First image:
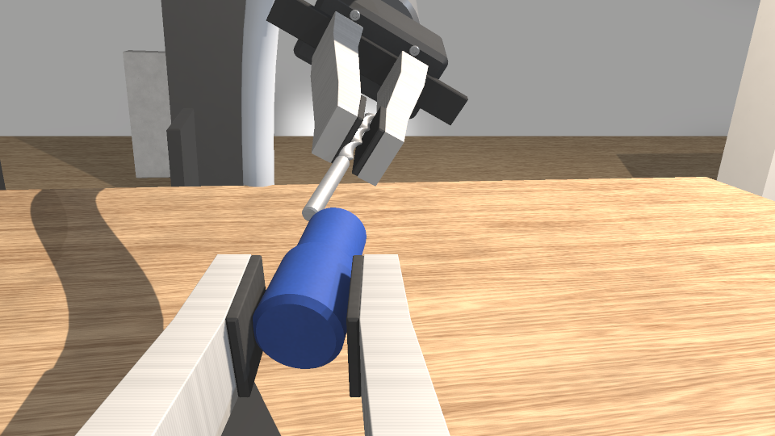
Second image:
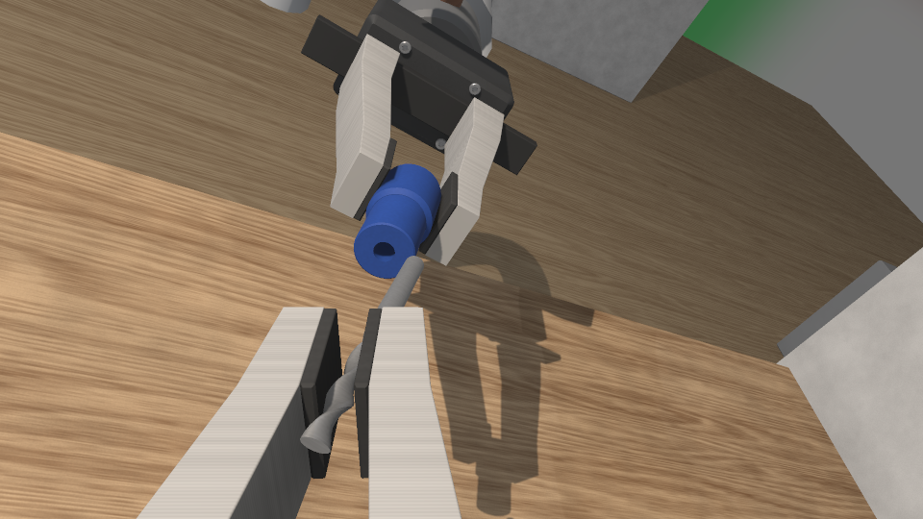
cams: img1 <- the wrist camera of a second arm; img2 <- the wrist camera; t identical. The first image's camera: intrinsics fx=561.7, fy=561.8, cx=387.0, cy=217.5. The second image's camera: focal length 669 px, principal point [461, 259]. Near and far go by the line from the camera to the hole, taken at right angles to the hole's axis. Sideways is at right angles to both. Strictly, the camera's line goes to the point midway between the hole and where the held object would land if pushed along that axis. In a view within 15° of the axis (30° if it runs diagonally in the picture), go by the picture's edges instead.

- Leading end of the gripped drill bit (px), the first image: [309, 215]
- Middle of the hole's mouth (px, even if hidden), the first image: [336, 233]
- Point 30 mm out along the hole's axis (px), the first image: [355, 187]
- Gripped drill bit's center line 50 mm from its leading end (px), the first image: [355, 140]
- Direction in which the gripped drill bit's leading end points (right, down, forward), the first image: [-0.20, 0.52, -0.83]
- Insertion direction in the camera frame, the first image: [-0.11, 0.46, -0.88]
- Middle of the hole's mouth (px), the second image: [384, 251]
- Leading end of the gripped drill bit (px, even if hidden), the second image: [414, 264]
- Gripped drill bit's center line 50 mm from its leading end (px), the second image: [359, 365]
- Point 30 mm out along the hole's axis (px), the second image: [356, 313]
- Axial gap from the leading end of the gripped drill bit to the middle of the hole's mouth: 3.6 mm
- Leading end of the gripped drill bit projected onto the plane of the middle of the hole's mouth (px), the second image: [417, 257]
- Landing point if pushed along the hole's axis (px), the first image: [306, 221]
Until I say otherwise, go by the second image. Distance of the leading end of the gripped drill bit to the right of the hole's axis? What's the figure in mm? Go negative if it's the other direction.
8.3
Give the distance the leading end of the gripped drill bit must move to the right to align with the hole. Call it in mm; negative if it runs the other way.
-8.3
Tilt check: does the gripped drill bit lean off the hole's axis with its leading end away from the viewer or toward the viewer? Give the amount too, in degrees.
Away, 5°
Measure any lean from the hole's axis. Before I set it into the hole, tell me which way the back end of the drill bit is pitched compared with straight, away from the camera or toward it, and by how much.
Toward the camera by 5°
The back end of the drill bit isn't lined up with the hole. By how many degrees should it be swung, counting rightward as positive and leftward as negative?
+4°
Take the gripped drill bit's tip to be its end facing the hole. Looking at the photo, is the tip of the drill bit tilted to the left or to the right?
To the right.
